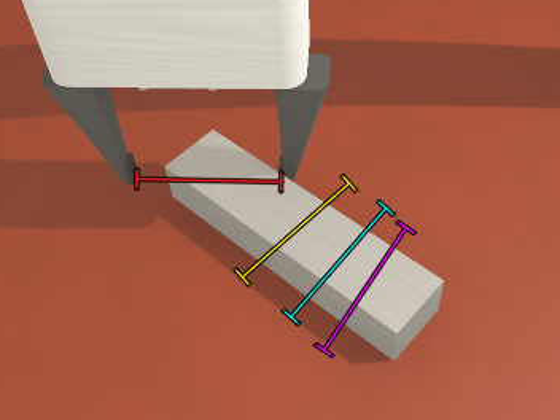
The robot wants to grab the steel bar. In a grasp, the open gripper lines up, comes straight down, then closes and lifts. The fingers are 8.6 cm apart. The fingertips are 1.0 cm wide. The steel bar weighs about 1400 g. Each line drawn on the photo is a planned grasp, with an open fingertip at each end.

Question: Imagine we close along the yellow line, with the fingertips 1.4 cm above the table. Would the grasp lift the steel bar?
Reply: Yes.
